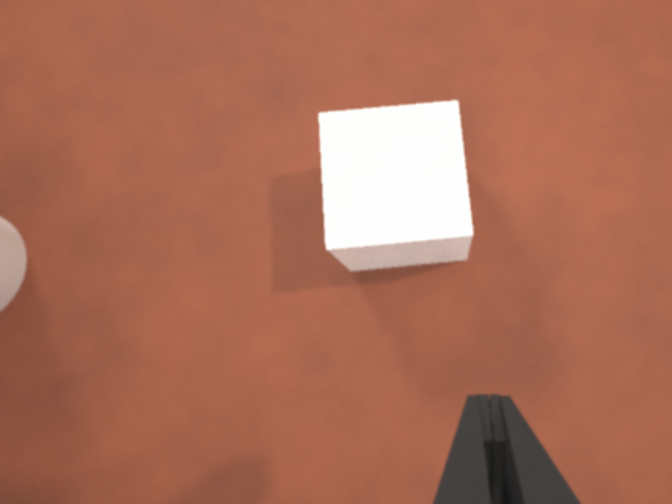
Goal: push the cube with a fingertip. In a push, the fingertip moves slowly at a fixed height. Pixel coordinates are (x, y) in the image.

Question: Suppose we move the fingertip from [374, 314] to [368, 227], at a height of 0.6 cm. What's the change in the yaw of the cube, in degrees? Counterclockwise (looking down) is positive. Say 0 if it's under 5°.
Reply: -24
